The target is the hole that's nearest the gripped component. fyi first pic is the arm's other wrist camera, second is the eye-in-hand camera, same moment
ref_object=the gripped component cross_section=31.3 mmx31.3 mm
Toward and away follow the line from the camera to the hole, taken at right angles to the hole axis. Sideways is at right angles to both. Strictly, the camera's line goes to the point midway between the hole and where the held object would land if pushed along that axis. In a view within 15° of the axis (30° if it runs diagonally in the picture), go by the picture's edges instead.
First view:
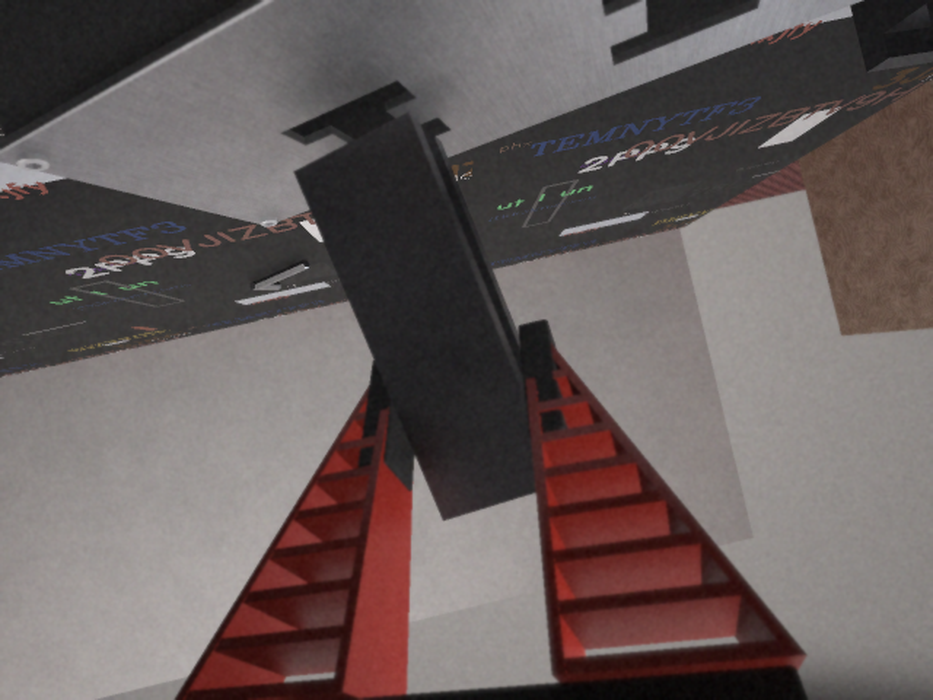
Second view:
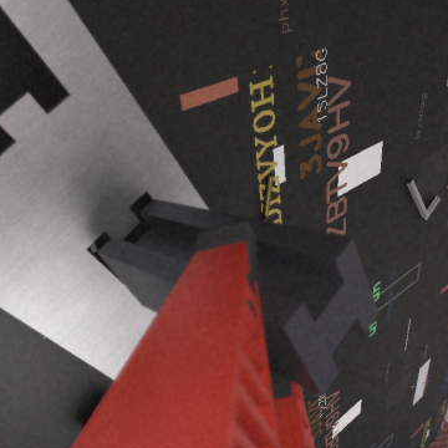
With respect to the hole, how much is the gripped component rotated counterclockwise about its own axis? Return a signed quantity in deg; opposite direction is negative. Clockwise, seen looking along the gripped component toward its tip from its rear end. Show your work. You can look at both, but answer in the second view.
Across its tip, its midline runs from (120, 280) to (173, 227)
Matched to the hole, that would run from (123, 283) to (171, 224)
So it's rolled about 7° clockwise
So: -7
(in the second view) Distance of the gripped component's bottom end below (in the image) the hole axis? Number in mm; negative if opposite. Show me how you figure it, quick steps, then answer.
Tip at (147, 253), hole at (140, 244)
Gap along the axis ≈ 6.4 mm
Pushed straight in, it lands at (140, 247)
Its miss has a component of 2.0 px down in the image
Scale that way ≈ 2.41 px/mm
Offset = 2.0 / 2.41 = 0.8 mm
So: +0.8
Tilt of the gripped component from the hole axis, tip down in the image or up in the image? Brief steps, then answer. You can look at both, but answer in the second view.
Tip at (147, 253)
50 mm back along its center line: (229, 281)
If it were straight, that would be at (222, 309)
The difference has a component of 26.4 px up in the image
At about 2.99 px/mm, that's 26.4 / 2.99 = 8.8 mm
Its rear end leans asin(8.8 / 50) = 10° that way, so its tip points down in the image
So: down
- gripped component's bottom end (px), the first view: (373, 155)
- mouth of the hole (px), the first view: (372, 131)
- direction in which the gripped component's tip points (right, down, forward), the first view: [-0.38, -0.92, -0.09]
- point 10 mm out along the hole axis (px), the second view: (152, 254)
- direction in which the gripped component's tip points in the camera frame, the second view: [-0.69, -0.22, 0.69]
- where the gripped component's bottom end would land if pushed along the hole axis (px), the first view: (368, 131)
